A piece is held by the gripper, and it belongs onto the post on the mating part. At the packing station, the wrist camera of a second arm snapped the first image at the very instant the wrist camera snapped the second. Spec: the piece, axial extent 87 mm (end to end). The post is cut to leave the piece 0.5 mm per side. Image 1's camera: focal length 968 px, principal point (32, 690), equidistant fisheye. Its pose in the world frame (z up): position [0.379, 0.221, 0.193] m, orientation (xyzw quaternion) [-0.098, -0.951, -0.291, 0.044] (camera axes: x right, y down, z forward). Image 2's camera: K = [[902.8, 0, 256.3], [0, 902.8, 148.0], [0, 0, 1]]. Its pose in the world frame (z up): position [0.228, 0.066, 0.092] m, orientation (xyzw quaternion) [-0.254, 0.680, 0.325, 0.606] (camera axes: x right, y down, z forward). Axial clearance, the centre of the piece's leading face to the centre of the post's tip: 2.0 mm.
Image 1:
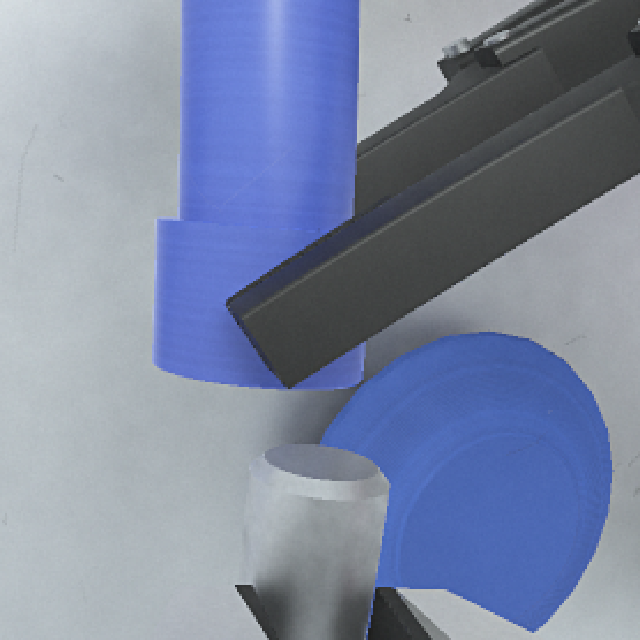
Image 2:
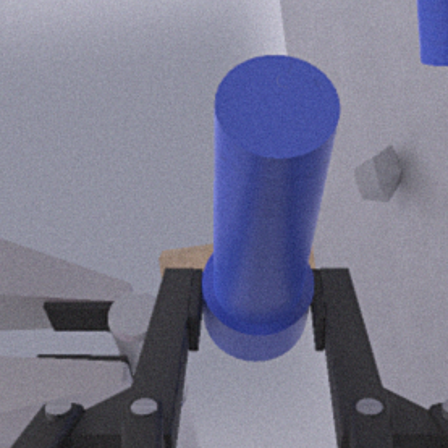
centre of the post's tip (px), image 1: (321, 461)
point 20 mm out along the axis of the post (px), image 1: (340, 246)
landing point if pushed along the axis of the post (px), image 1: (256, 384)
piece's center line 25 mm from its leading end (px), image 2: (259, 267)
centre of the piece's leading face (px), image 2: (255, 311)
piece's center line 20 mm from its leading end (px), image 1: (265, 203)
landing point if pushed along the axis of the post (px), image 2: (255, 314)
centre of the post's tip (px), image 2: (134, 314)
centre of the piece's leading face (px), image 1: (257, 368)
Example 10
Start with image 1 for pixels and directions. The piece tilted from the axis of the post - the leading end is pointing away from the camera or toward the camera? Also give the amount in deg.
2.4° toward
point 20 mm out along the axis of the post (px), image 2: (124, 280)
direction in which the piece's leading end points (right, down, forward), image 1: [0.00, 0.87, 0.49]
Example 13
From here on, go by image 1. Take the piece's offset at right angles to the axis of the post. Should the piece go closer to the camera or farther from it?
Closer
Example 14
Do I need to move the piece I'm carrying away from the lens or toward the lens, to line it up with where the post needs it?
I need to move it toward the lens.
